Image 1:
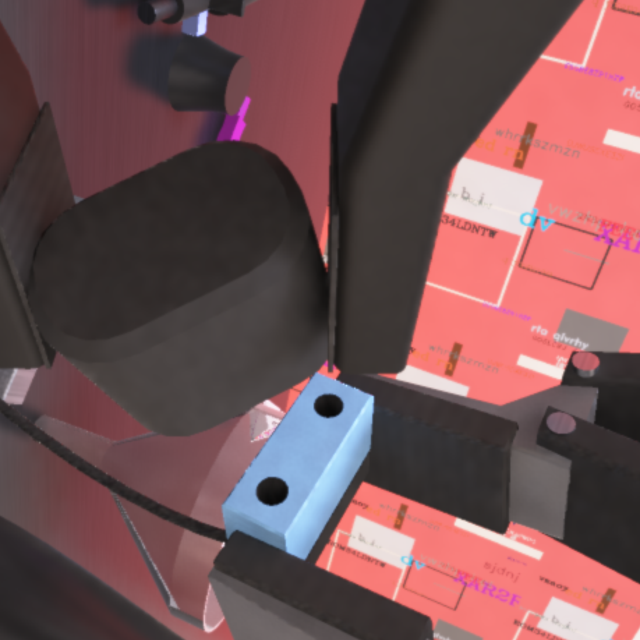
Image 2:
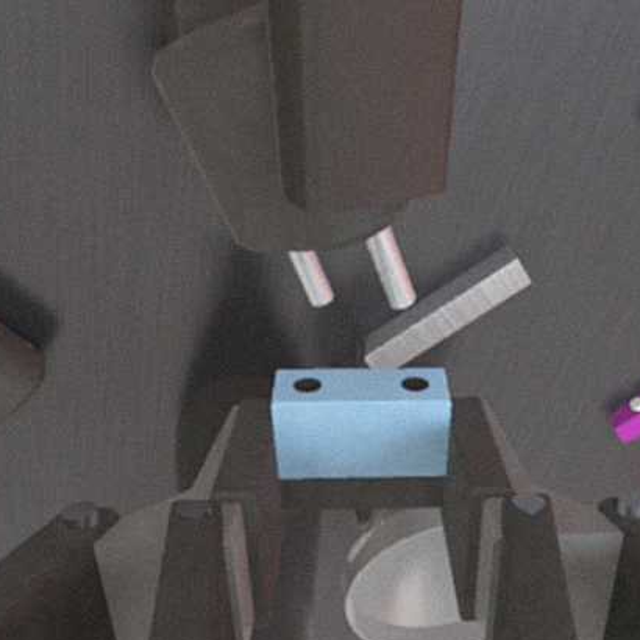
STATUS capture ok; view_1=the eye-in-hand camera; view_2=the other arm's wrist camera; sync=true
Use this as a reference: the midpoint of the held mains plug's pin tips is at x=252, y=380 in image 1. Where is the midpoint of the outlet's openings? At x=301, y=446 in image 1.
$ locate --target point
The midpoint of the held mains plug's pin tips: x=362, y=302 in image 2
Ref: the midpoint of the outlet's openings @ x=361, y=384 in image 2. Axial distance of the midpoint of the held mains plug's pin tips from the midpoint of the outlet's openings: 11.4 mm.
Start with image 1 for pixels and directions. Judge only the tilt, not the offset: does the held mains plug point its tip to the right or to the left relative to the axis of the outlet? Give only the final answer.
right
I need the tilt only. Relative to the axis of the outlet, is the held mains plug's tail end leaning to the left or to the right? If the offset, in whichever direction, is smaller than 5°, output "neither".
left
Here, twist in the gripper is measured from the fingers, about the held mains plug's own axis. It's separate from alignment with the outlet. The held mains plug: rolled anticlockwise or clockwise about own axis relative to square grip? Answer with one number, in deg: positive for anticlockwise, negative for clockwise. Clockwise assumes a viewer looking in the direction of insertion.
26.0
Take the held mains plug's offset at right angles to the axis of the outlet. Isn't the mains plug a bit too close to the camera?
No
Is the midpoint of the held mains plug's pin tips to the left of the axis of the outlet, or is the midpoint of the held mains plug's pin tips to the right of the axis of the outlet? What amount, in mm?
7.3 mm left
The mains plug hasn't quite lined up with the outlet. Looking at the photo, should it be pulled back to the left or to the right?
It should be pulled back to the right.
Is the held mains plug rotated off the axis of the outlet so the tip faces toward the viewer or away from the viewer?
away
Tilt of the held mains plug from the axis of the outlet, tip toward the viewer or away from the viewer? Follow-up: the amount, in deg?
17.6° away
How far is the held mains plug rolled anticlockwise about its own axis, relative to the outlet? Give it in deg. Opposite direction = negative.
-37.5
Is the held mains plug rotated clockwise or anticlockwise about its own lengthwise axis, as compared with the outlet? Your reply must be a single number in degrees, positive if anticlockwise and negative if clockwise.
-37.5
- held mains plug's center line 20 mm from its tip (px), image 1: x=220, y=330
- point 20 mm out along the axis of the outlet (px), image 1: x=298, y=368
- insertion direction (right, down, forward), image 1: [0.03, 0.73, 0.68]
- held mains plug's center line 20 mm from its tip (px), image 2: x=317, y=195
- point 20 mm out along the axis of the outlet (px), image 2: x=359, y=277
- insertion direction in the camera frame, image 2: [-0.02, 0.79, 0.61]
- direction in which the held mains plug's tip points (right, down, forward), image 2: [0.32, 0.72, 0.61]
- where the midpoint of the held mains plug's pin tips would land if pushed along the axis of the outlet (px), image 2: x=362, y=359
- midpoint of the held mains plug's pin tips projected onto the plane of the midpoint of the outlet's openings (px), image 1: x=256, y=423
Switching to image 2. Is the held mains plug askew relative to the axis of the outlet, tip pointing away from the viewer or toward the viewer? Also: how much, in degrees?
1.4° away
